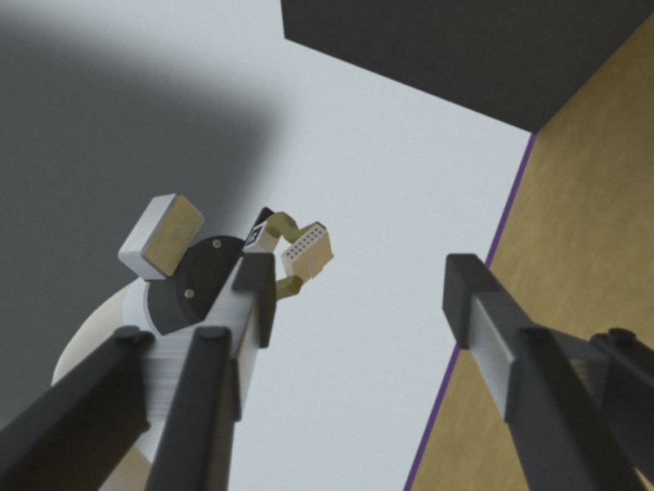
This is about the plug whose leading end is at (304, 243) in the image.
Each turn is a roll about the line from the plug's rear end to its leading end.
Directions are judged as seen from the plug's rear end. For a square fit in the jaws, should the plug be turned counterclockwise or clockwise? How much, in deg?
24° clockwise
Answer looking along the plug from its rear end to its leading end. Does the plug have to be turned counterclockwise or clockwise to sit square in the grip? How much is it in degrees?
24° clockwise
